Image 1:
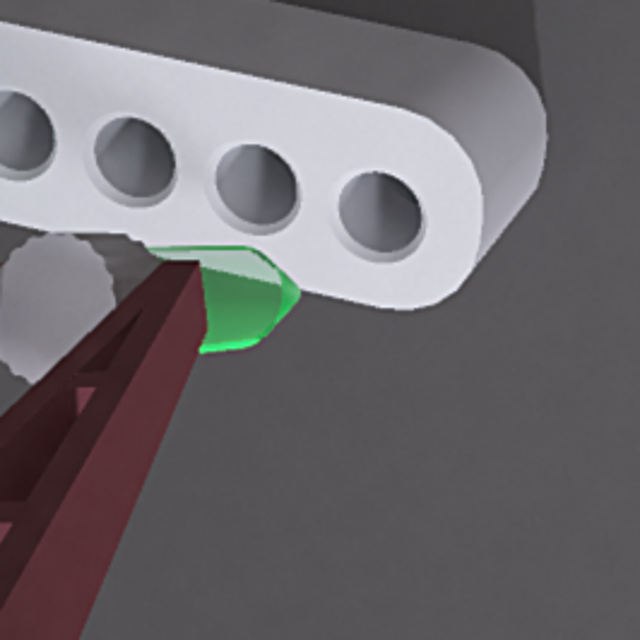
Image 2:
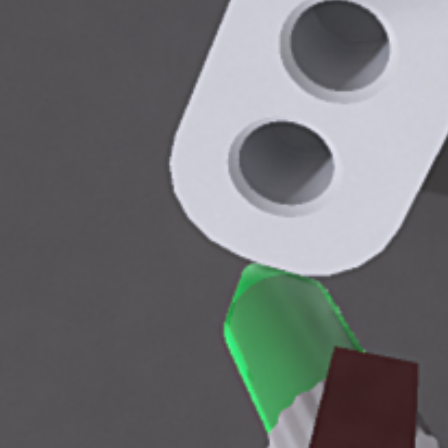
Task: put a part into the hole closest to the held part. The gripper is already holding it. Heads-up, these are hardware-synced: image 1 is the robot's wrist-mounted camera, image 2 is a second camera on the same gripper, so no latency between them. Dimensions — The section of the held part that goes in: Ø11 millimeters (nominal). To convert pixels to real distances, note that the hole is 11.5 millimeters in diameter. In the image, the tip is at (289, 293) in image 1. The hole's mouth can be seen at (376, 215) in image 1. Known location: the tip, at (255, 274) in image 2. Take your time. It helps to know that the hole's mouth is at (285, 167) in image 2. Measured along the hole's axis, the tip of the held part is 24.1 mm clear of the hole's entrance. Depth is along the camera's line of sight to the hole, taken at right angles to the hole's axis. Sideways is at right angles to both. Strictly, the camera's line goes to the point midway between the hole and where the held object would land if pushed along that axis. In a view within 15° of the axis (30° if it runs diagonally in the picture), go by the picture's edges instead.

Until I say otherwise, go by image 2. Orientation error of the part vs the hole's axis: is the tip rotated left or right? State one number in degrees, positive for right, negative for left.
-23
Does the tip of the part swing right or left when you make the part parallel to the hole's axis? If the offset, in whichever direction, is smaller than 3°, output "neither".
Right
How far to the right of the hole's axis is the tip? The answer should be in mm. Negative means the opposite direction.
0.9
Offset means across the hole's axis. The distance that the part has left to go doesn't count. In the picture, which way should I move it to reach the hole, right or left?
left
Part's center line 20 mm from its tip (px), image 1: (177, 300)
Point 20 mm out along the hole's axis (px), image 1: (307, 284)
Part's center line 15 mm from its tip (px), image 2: (294, 348)
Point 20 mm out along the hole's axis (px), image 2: (253, 253)
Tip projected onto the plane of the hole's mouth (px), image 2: (292, 168)
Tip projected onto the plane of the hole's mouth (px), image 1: (375, 209)
